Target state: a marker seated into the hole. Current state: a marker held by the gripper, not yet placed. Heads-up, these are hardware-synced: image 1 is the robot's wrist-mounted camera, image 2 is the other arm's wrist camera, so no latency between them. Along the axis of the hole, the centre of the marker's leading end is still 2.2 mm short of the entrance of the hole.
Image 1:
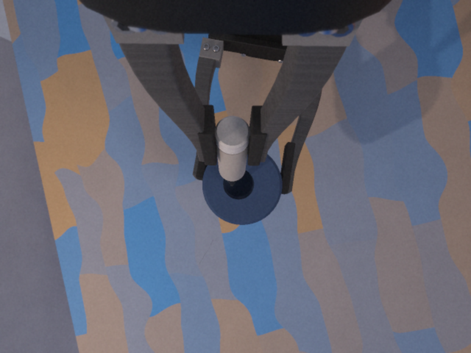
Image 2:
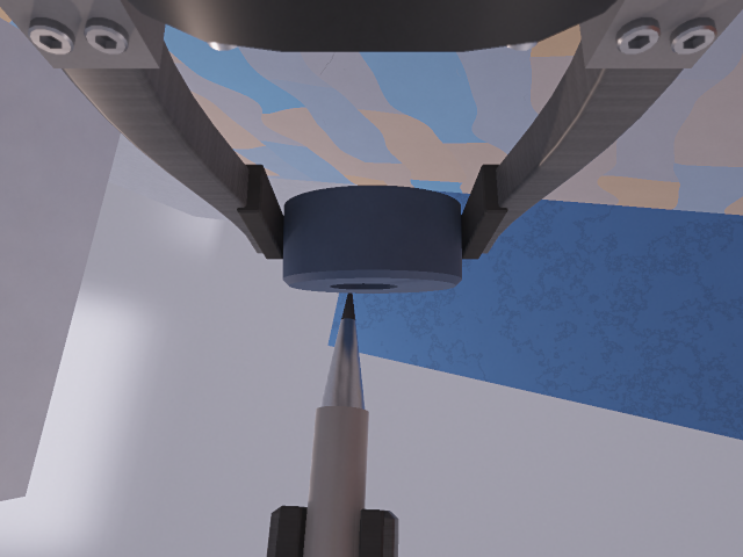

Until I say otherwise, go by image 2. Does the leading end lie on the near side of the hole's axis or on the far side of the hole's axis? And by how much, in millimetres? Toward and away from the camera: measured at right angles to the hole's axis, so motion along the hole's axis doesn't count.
far side, 1.6 mm
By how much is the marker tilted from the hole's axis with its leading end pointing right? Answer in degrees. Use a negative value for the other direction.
3.0
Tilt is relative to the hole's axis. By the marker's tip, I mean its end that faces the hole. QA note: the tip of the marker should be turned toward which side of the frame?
Left
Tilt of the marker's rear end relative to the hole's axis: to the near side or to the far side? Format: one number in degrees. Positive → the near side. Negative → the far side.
18.5
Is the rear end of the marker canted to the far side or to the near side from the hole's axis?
near side
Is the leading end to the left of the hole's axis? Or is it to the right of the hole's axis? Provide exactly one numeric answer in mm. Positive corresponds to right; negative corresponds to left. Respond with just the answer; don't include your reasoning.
-4.7
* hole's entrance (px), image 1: (238, 184)
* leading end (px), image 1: (232, 185)
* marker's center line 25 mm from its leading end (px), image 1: (232, 175)
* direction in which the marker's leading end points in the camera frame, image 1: [-0.01, 0.28, 0.96]
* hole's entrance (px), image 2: (363, 286)
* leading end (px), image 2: (350, 293)
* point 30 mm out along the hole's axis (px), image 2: (363, 377)
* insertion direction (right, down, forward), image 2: [0.00, -1.00, 0.10]
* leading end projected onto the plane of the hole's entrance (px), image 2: (350, 287)
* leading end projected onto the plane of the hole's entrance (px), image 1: (232, 184)
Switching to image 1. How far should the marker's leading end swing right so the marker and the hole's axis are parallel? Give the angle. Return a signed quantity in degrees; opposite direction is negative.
0.7
